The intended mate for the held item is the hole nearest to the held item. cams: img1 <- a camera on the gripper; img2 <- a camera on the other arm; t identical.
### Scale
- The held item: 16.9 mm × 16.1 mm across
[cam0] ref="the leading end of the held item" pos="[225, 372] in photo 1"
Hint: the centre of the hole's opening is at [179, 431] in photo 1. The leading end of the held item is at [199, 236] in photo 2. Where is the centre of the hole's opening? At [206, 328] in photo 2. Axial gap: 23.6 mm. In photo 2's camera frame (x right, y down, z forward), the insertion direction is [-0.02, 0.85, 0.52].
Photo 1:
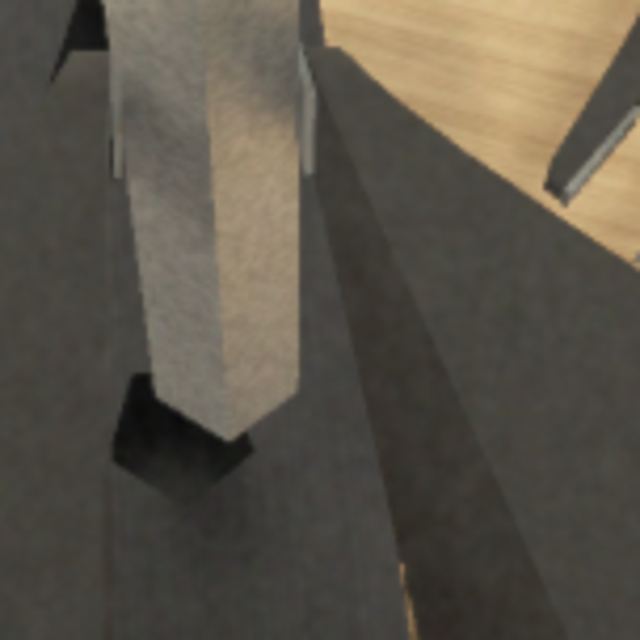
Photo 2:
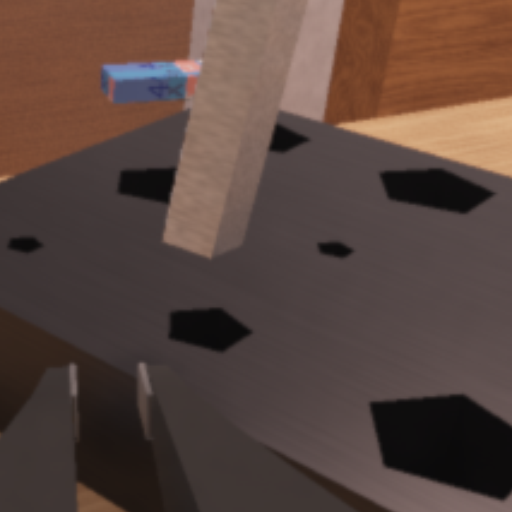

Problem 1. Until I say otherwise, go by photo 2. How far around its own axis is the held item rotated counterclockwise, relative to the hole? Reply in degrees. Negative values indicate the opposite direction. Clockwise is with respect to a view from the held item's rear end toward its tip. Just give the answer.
-2
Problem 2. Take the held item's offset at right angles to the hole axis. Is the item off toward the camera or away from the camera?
toward the camera
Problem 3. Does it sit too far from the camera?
No.
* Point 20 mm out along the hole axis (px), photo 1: [182, 374]
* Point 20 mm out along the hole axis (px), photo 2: [217, 246]
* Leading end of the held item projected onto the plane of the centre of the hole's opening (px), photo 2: [187, 333]
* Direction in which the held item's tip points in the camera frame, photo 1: [0.10, 0.63, 0.77]
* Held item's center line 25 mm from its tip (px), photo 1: [218, 265]
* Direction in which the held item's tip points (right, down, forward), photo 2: [-0.12, 0.83, 0.54]
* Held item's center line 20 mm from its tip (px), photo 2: [221, 146]
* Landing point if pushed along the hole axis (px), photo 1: [218, 440]
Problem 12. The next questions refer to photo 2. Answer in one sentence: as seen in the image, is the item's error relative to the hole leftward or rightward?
Its error is leftward.
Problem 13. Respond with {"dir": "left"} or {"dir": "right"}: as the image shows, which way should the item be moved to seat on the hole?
{"dir": "right"}
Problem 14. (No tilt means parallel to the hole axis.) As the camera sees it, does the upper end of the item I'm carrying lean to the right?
Yes
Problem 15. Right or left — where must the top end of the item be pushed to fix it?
It must be pushed to the left.
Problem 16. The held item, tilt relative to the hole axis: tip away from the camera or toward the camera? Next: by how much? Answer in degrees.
0°
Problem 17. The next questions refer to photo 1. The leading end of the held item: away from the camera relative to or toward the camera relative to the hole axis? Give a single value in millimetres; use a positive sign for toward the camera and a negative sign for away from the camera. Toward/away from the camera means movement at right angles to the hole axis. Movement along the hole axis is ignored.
0.7
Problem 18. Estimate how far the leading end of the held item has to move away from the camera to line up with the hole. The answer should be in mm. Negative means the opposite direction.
0.7
